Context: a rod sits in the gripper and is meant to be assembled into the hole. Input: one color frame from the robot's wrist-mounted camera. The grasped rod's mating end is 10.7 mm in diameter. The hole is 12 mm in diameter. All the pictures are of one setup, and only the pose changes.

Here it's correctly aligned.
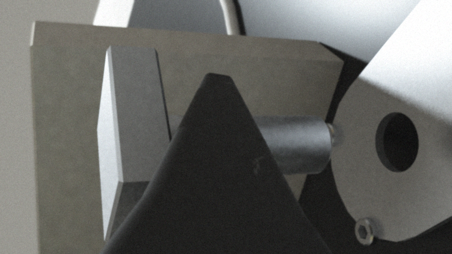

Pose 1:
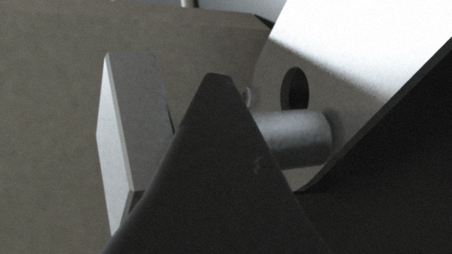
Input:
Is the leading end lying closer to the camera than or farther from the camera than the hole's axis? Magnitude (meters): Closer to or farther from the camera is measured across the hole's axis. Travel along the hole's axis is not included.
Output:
closer, 0.0100 m

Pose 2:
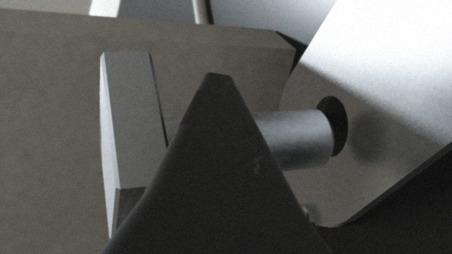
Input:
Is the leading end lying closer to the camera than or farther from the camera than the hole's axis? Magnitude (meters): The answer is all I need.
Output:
closer, 0.0042 m

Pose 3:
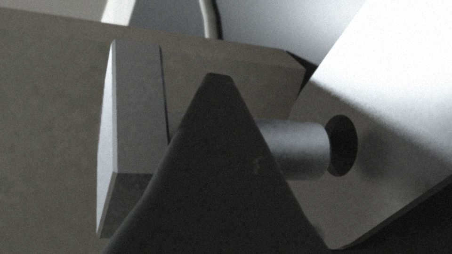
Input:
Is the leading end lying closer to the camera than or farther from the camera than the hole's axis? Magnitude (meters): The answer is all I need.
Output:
closer, 0.0020 m

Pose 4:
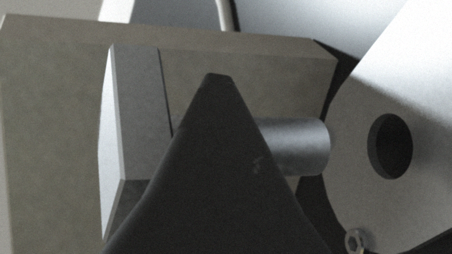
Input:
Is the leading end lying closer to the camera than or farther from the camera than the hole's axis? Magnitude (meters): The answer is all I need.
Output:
farther, 0.0058 m

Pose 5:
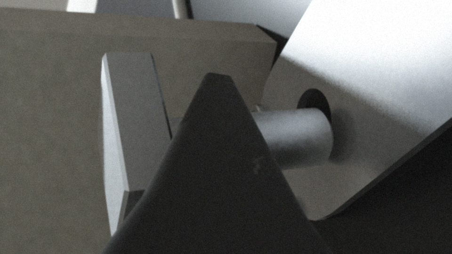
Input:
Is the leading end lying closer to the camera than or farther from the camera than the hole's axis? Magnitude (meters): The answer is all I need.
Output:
closer, 0.0041 m

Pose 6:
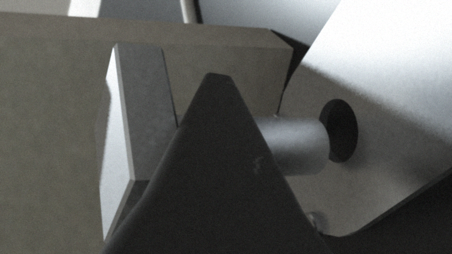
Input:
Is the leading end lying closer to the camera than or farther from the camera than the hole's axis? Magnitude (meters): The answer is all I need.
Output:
farther, 0.0021 m

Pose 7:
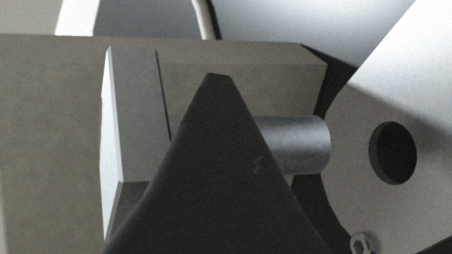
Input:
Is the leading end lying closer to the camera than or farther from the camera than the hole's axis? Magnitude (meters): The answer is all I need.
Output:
farther, 0.0041 m
